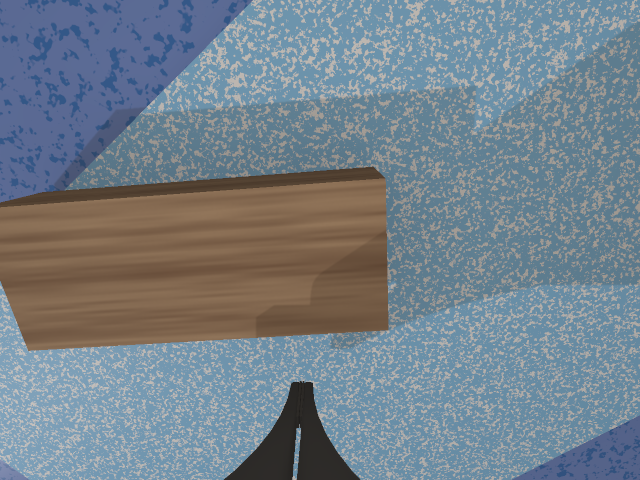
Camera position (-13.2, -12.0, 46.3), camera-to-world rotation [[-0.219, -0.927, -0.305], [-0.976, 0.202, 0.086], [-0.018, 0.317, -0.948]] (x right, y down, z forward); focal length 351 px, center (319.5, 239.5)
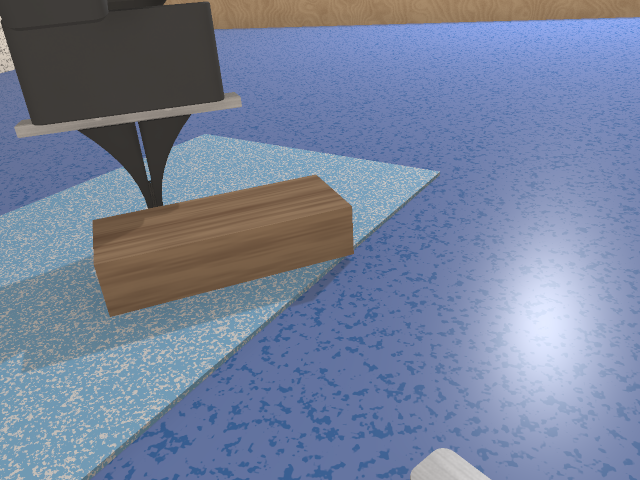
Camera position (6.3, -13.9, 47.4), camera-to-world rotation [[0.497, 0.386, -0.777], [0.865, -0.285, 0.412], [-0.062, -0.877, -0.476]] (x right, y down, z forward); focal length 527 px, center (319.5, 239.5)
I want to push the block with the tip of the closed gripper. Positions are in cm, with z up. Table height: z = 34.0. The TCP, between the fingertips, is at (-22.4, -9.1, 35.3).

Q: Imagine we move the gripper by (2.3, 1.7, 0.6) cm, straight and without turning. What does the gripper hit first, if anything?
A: Nothing
